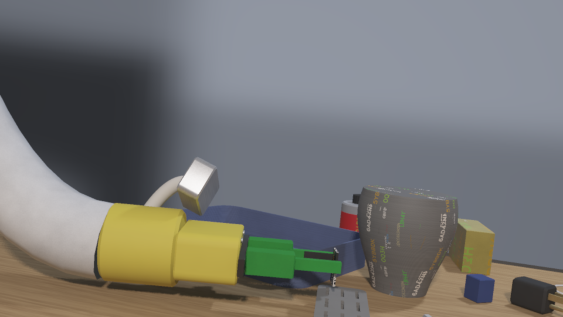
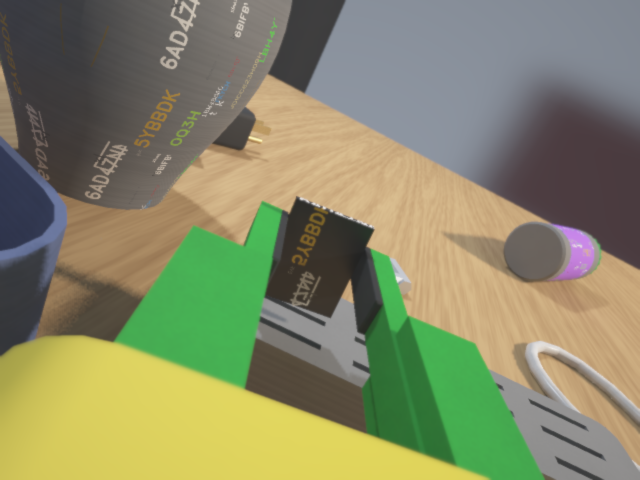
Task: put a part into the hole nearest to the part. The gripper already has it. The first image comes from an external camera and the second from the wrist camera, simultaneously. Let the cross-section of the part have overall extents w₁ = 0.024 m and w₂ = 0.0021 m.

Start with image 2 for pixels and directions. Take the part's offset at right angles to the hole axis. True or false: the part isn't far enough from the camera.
False
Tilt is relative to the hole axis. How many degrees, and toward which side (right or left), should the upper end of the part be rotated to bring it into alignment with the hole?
2.7° to the right
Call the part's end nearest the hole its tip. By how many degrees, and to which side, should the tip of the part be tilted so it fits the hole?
2.7° to the left
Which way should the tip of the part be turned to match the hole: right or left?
Left
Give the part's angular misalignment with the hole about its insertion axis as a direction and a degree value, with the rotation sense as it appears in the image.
anticlockwise 7.1 deg
